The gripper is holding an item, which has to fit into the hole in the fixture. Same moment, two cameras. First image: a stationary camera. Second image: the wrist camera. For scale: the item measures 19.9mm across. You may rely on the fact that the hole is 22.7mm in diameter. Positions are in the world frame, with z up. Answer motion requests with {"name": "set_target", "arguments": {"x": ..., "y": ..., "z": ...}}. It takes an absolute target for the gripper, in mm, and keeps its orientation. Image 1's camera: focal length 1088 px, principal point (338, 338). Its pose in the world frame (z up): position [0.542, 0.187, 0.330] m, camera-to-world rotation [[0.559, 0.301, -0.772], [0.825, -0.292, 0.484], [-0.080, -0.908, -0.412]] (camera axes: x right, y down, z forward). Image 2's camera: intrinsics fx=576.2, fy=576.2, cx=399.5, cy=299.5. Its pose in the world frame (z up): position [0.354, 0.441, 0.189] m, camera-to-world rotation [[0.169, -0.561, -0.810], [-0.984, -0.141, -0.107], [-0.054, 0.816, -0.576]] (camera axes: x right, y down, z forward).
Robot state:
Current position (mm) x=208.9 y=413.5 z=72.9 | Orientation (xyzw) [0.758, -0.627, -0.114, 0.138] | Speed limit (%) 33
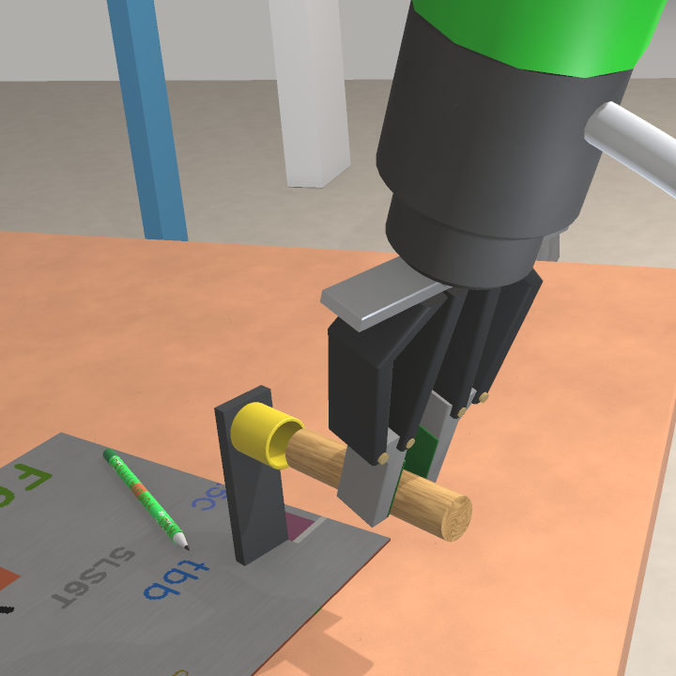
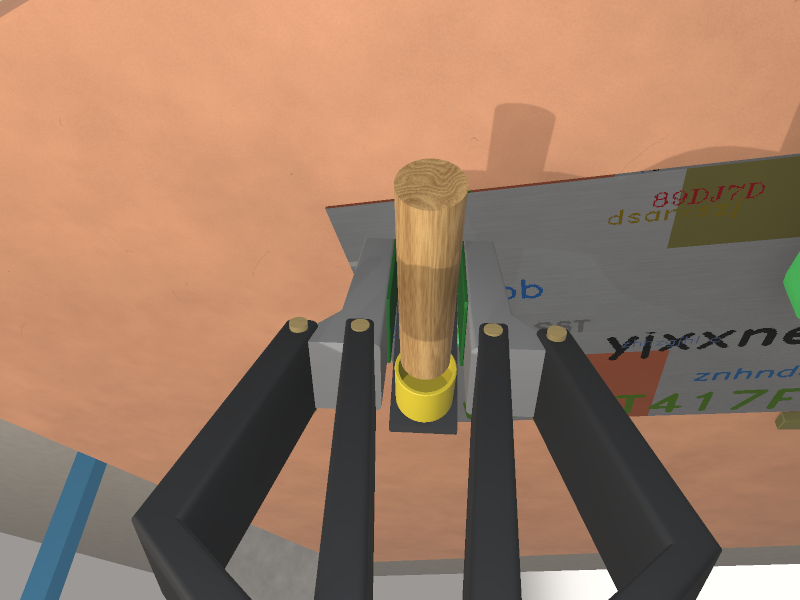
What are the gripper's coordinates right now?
x=208.9 y=413.5 z=72.9
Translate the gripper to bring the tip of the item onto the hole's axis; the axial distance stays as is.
{"name": "set_target", "arguments": {"x": 209.0, "y": 413.1, "z": 72.1}}
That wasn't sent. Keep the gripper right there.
{"name": "set_target", "arguments": {"x": 208.9, "y": 413.5, "z": 72.9}}
